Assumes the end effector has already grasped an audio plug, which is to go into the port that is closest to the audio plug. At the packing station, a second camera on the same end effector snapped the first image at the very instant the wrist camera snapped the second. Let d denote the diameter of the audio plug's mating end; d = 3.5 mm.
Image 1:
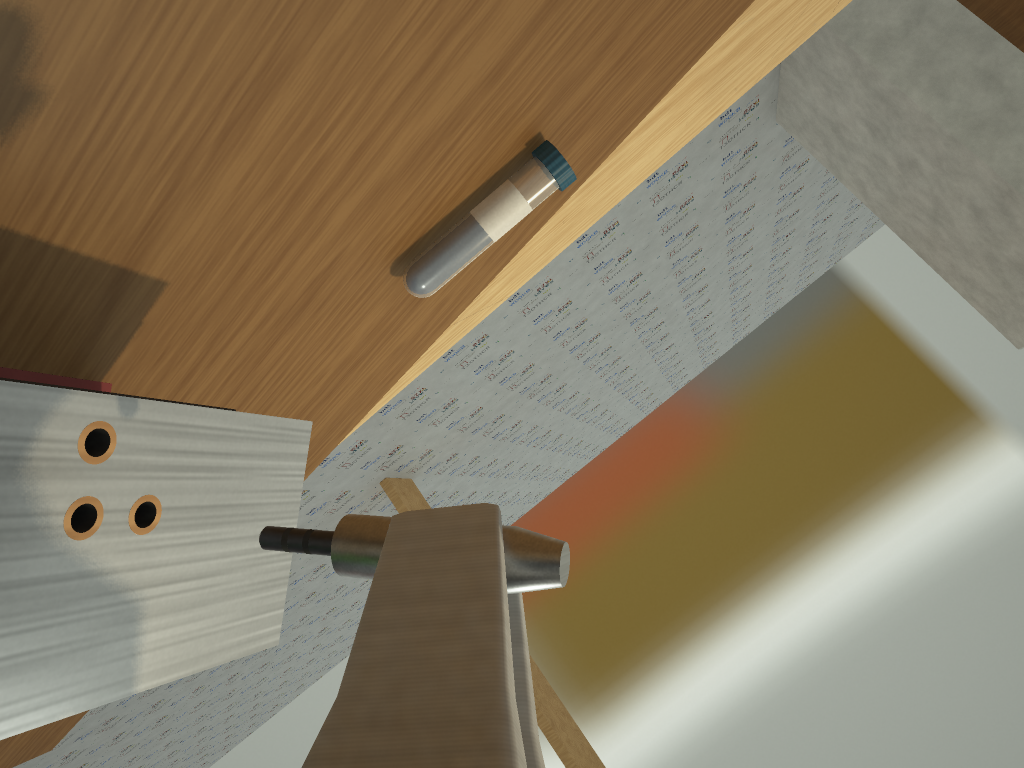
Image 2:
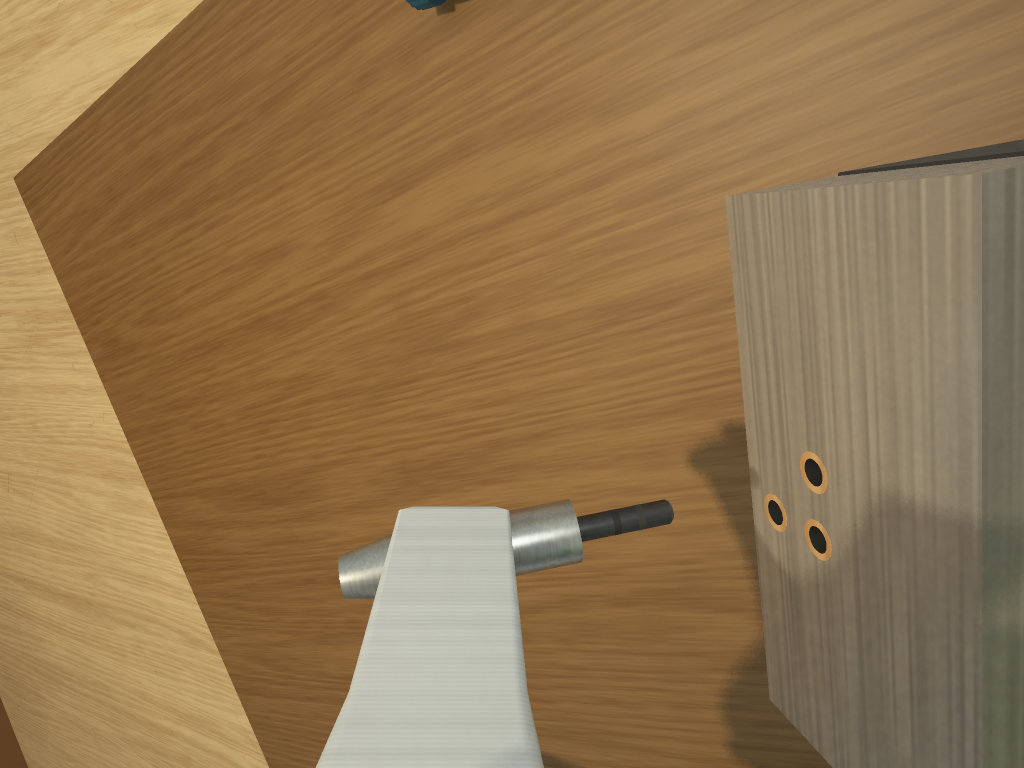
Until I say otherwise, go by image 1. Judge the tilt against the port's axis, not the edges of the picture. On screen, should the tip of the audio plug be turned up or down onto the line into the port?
up
